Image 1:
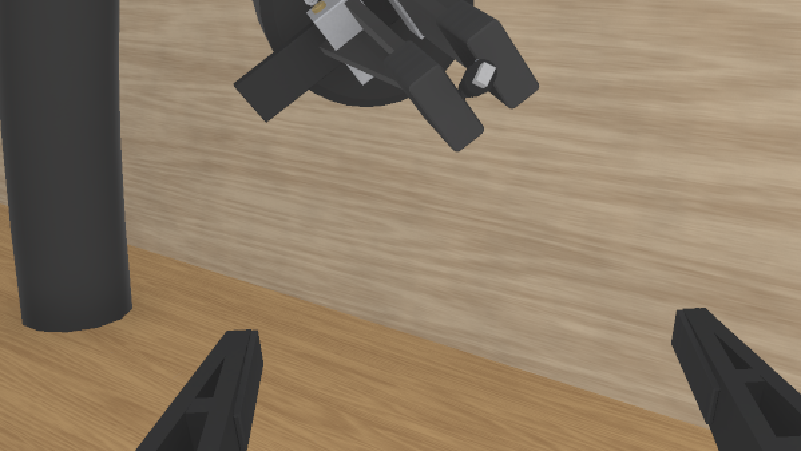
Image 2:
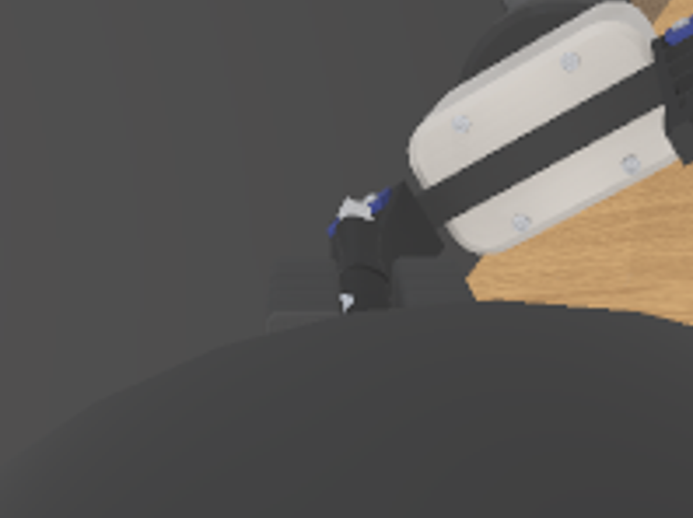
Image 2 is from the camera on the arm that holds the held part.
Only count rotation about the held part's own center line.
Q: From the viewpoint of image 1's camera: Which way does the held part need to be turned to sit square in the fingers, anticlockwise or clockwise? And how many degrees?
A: 26 degrees clockwise
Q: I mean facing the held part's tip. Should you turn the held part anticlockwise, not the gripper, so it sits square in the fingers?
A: no
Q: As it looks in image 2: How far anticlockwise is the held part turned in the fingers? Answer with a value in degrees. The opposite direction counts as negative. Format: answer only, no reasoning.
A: -26
